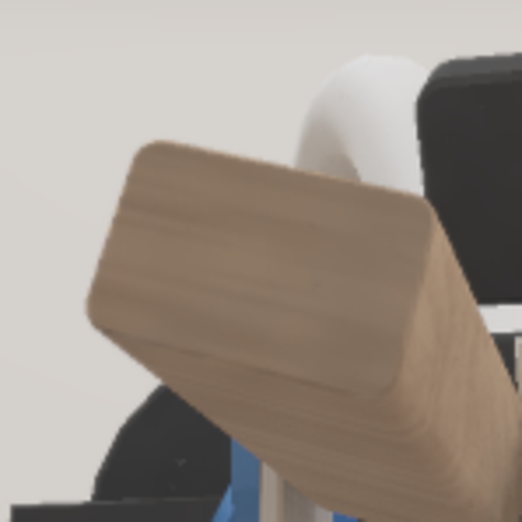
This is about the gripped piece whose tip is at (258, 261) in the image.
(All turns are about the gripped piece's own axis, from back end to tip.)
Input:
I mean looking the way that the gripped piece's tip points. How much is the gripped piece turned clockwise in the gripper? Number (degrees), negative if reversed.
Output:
-17
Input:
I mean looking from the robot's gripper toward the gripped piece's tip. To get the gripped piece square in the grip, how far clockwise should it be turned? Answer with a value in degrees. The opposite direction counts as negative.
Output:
17
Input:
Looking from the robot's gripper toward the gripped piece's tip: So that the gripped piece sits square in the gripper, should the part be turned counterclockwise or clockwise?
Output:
clockwise
